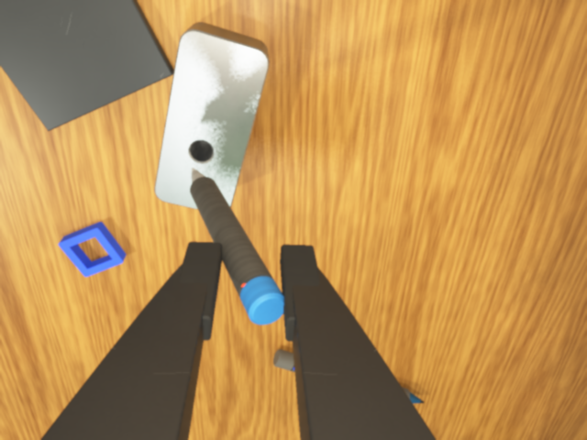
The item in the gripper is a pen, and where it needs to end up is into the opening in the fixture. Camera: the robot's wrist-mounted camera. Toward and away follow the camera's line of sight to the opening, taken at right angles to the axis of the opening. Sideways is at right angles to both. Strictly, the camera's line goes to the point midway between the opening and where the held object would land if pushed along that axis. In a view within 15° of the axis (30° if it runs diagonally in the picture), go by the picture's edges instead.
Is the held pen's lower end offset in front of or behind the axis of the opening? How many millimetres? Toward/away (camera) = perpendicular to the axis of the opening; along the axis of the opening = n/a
In front, 5.8 mm
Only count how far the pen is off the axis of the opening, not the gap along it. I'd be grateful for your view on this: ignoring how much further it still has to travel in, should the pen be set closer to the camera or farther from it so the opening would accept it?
farther
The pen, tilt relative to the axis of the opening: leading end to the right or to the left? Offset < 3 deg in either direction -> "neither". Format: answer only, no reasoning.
Left
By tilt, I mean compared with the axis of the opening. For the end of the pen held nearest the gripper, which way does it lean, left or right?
right
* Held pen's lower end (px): [192, 168]
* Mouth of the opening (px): [201, 151]
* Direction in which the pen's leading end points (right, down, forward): [-0.39, -0.49, 0.78]
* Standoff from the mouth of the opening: 34.1 mm
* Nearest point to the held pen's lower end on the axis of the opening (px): [192, 181]
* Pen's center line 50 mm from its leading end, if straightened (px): [172, 229]
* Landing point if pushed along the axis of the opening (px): [201, 140]
